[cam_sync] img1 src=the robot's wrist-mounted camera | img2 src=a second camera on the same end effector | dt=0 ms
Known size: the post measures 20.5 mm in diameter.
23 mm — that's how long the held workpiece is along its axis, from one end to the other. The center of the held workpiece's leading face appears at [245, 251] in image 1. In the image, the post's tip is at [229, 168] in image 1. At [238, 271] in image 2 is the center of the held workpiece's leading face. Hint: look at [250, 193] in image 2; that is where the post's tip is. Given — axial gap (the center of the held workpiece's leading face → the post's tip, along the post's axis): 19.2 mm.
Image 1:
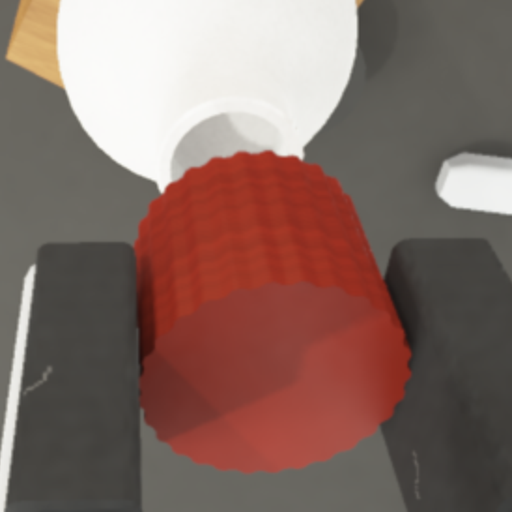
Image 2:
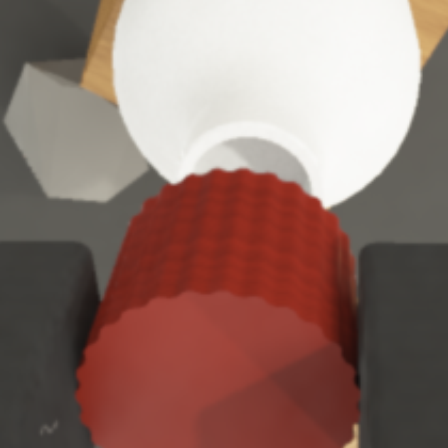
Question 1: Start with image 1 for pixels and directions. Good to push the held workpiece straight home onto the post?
Yes. It's lined up and straight, so slide it straight on.
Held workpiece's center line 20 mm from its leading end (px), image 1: [268, 367]
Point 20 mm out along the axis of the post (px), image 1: [246, 254]
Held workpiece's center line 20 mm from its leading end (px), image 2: [222, 385]
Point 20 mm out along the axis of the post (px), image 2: [238, 277]
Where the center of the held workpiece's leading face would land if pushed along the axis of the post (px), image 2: [250, 191]
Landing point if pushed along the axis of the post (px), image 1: [229, 169]
